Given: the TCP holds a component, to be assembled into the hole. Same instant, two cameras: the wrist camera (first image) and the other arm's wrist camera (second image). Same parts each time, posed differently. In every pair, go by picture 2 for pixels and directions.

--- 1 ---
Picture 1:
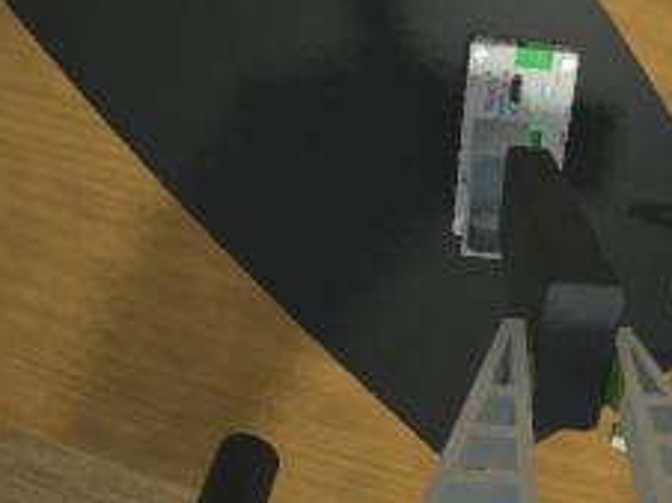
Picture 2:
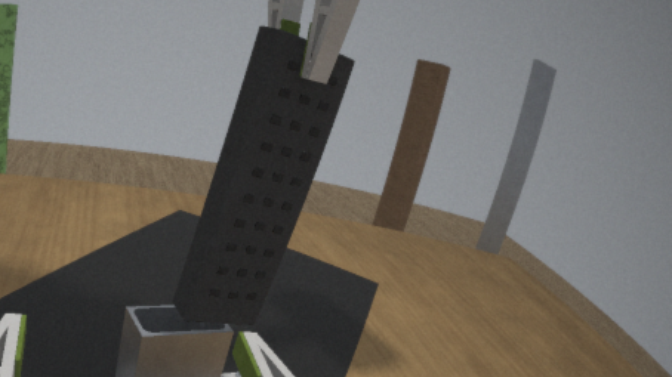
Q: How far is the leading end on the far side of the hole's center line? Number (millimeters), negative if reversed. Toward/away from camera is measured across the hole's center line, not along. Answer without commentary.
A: -3

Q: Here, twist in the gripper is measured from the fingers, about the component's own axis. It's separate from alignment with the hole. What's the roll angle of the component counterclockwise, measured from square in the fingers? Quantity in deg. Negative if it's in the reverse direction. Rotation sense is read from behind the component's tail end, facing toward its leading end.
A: 0
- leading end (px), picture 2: (213, 313)
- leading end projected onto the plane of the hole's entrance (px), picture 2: (209, 329)

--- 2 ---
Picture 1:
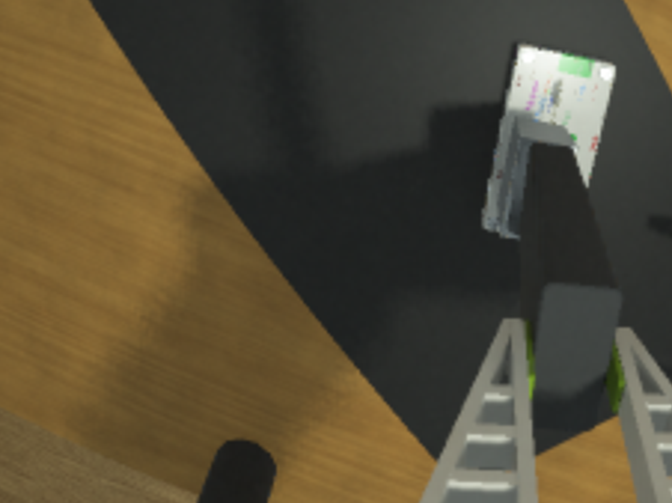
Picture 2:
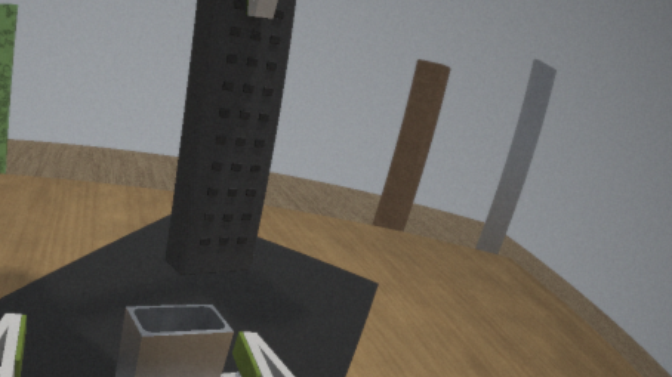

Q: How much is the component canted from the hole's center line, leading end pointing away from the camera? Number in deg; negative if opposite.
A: -1

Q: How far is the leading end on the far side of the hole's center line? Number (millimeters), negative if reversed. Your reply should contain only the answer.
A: +6

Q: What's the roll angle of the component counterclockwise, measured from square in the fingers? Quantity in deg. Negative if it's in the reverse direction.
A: 0
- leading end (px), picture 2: (208, 264)
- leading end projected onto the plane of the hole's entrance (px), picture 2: (196, 316)

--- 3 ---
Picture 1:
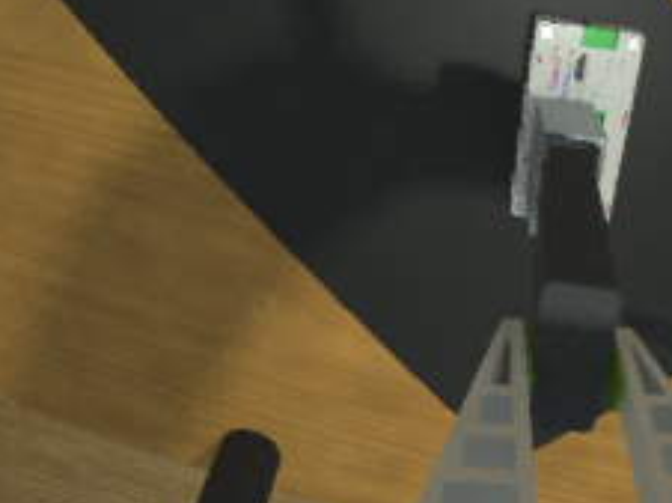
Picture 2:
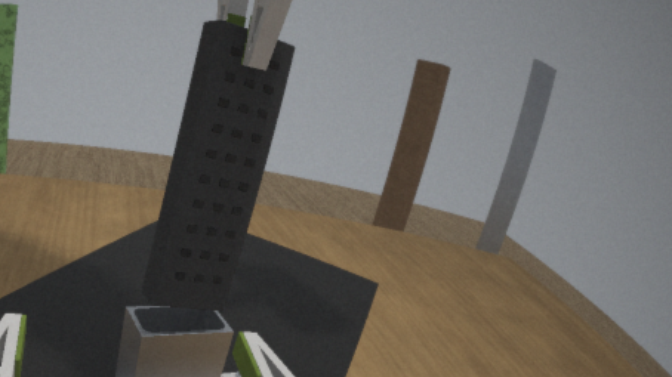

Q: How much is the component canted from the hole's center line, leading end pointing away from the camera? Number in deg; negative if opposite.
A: -8

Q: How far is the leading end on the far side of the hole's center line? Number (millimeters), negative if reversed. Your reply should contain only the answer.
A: +3

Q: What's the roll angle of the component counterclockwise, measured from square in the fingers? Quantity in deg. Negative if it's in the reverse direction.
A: 0
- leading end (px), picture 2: (182, 301)
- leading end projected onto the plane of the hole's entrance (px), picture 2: (179, 315)
